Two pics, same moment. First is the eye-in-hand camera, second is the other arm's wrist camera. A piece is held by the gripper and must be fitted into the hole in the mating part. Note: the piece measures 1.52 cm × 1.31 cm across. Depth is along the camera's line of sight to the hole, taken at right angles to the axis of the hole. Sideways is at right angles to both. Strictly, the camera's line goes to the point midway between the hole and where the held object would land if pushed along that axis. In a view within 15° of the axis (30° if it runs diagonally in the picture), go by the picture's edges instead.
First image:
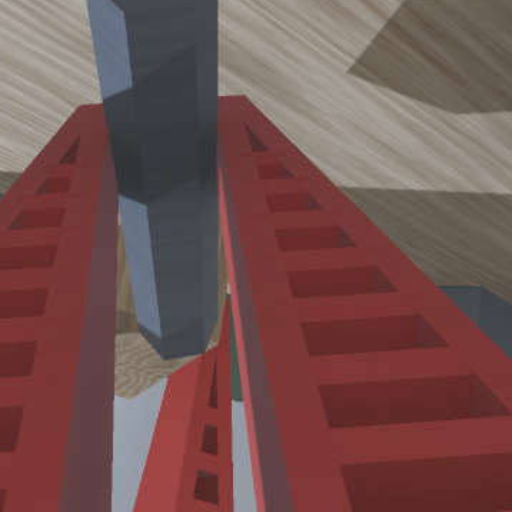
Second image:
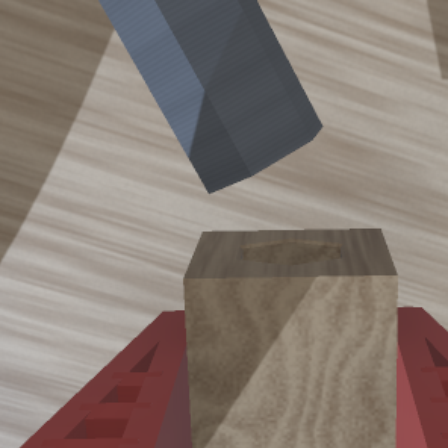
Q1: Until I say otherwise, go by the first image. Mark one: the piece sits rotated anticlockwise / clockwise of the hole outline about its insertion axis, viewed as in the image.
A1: clockwise
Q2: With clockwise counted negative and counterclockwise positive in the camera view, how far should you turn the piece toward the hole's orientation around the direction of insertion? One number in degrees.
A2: +11.4°
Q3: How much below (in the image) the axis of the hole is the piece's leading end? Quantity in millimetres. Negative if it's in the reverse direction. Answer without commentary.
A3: 10
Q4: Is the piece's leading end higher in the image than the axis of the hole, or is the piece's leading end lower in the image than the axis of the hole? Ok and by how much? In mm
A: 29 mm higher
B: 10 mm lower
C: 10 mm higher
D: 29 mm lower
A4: B
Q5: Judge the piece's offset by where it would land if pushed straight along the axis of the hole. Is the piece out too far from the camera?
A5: No
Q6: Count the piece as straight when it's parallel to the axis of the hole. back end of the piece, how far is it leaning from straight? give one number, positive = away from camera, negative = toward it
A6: -17.1°
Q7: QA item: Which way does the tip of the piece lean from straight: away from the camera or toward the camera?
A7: The tip leans 17.1° away from the camera.
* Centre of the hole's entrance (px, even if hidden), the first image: (174, 263)
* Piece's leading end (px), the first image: (178, 324)
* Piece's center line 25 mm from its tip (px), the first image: (173, 262)
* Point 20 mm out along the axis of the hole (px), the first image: (217, 227)
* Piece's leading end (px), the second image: (266, 160)
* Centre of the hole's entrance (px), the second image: (291, 251)
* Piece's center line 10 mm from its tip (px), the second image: (222, 78)
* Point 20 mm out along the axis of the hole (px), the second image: (288, 97)
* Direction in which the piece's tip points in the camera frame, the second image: [0.48, 0.84, 0.28]
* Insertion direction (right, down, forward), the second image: [0.02, 0.95, 0.32]
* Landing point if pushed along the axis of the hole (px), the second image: (270, 289)
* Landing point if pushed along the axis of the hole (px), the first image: (147, 347)
